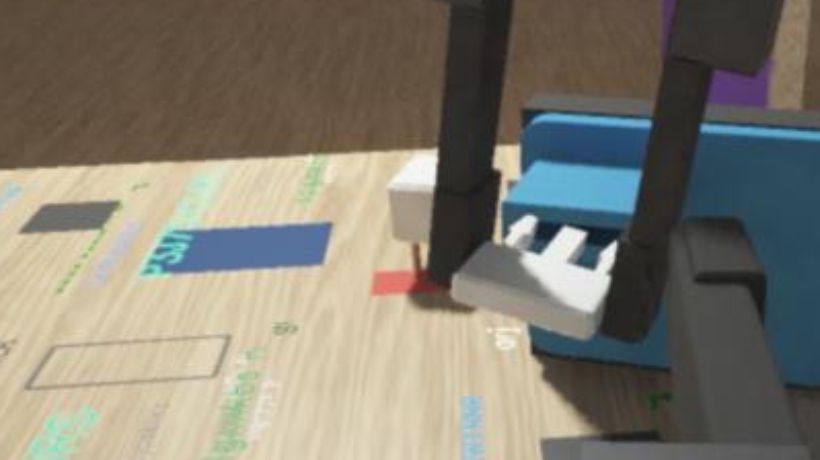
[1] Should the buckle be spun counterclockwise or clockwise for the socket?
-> Counterclockwise
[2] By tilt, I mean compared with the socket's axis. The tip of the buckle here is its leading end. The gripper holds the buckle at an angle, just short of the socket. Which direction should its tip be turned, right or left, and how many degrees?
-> Left, 2.7 degrees
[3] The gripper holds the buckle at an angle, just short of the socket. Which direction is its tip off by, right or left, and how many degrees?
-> Right, 2.7 degrees
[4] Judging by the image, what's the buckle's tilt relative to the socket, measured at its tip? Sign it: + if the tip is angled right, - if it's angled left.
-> 2.7°
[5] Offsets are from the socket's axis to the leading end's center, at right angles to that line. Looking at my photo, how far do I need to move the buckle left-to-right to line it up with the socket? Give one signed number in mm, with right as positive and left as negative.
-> -3.6 mm
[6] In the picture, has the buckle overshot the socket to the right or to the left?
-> It has overshot to the right.
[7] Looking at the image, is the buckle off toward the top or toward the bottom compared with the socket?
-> It's off toward the top of the image.
